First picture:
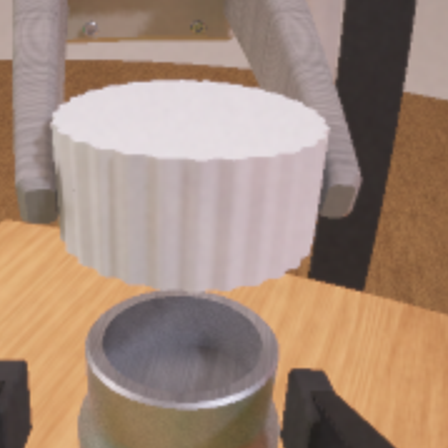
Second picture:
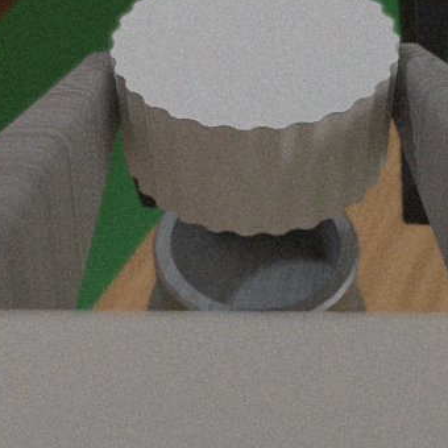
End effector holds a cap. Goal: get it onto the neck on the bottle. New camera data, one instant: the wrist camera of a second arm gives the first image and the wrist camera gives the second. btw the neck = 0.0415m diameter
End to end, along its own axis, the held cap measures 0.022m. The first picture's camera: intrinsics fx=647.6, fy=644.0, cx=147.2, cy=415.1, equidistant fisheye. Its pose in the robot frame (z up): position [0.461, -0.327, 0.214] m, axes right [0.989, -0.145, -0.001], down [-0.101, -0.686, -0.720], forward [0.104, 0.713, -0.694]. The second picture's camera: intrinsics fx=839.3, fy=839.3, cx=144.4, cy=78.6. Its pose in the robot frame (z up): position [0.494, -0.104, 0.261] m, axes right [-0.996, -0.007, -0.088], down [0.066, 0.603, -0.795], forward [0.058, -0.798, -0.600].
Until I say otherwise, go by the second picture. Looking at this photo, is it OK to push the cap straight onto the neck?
Yes. It's lined up and straight, so push it straight on.

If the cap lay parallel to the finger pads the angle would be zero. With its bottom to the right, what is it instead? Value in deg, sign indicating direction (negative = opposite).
0

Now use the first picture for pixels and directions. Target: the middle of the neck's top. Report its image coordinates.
(182, 339)

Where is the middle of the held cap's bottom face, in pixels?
(186, 225)

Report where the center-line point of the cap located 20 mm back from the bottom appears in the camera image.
(190, 125)

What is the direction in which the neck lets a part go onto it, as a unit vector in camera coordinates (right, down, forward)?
[0.00, 0.72, 0.69]

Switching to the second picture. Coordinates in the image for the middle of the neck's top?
(254, 239)

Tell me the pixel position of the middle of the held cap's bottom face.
(253, 138)

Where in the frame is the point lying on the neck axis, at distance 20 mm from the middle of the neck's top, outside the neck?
(253, 167)

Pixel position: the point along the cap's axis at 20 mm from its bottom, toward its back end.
(251, 48)

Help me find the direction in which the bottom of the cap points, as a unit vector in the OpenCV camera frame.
[0.09, 0.79, 0.60]

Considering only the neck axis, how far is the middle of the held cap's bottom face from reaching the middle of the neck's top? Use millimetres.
27 mm

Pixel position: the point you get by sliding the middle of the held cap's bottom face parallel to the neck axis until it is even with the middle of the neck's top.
(254, 239)

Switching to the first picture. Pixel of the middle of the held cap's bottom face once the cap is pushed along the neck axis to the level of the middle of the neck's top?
(182, 339)
